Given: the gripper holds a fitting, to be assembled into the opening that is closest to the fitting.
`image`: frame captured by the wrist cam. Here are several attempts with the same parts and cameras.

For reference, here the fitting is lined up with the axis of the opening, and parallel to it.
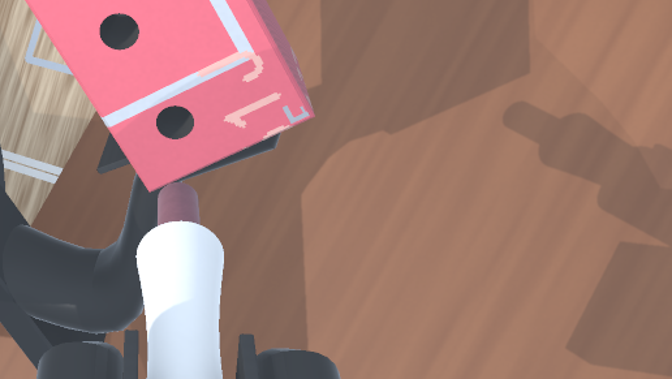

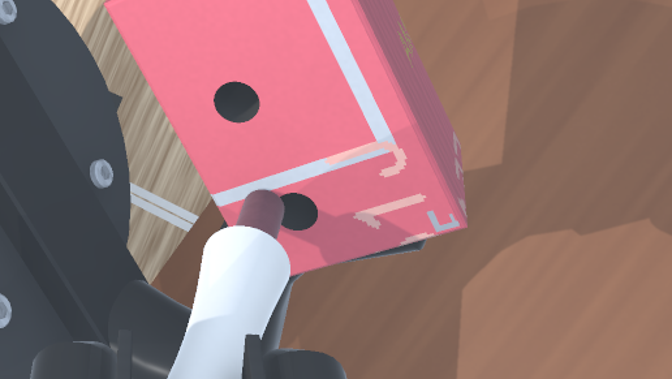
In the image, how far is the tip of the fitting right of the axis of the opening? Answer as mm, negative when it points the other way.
-4
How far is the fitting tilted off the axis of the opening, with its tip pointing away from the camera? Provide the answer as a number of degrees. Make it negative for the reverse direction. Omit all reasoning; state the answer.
0
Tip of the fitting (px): [264, 206]
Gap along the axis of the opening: 0 mm

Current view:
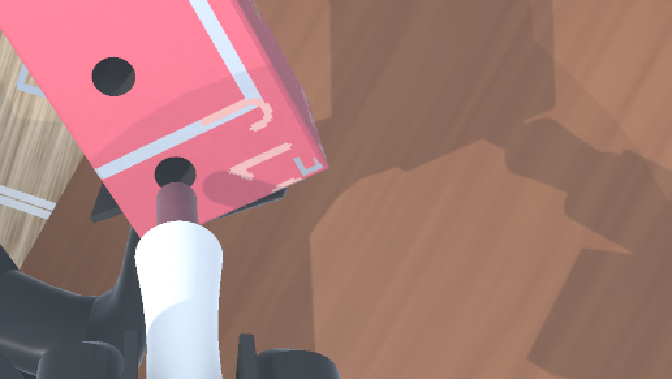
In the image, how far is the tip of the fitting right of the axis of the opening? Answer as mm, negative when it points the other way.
0
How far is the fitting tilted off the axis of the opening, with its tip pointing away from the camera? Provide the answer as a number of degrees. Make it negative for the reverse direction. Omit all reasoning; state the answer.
0
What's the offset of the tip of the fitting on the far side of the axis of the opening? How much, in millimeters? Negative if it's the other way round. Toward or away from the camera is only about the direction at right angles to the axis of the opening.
0
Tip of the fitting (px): [176, 198]
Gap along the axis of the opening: 6 mm

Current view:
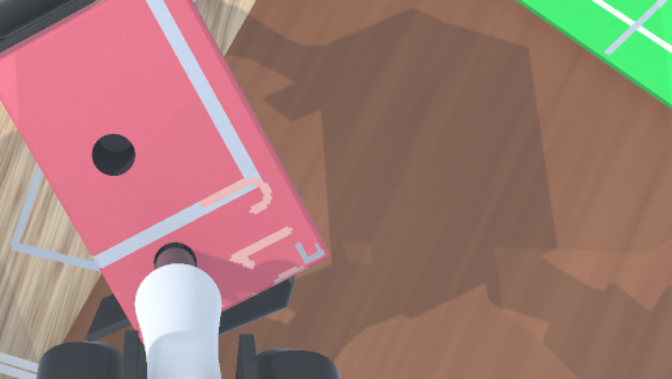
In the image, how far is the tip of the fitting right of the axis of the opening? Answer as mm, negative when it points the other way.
0
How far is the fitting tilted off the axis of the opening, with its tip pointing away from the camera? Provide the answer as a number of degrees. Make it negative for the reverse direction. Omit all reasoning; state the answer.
0
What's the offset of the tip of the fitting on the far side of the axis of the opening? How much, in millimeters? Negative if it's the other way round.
0
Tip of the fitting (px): [175, 265]
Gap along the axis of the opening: 1 mm

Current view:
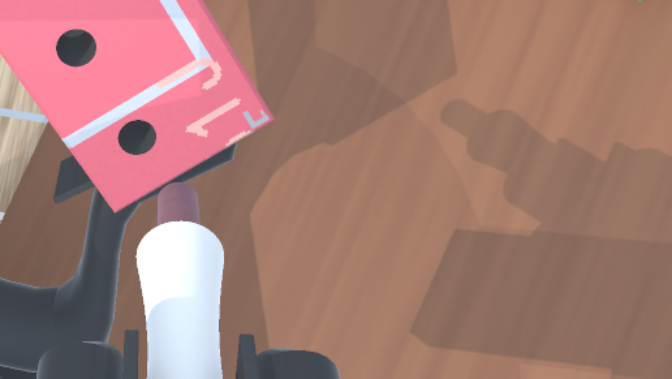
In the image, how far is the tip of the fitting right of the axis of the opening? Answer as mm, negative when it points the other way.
3
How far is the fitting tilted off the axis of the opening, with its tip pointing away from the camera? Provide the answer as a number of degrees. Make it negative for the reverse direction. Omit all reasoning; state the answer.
-2
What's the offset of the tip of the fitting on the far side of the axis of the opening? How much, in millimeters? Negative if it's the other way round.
1
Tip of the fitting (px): [177, 198]
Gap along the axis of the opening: 17 mm
